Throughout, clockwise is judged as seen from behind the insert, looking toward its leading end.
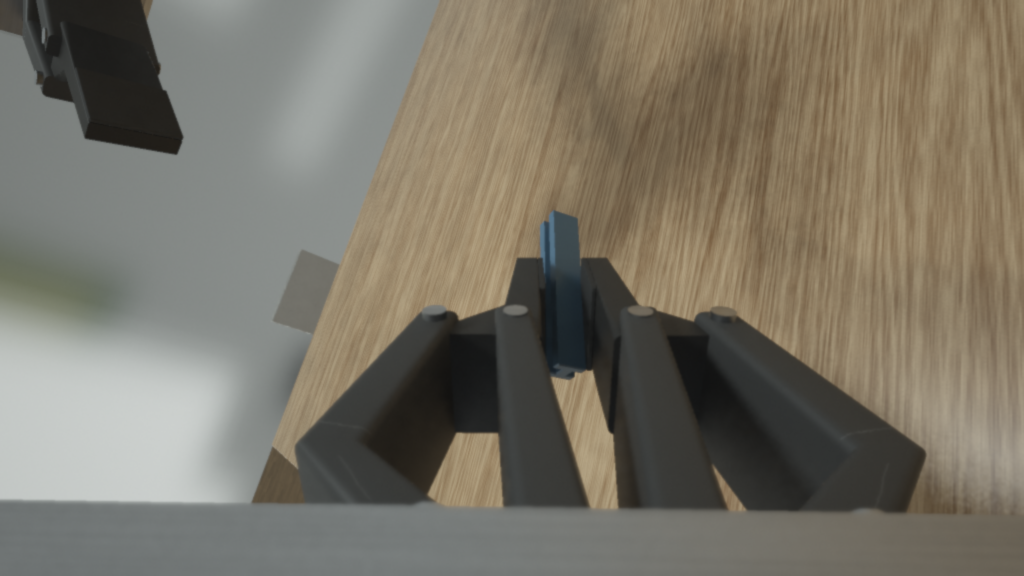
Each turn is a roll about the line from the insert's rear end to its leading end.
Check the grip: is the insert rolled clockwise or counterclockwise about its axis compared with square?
Clockwise
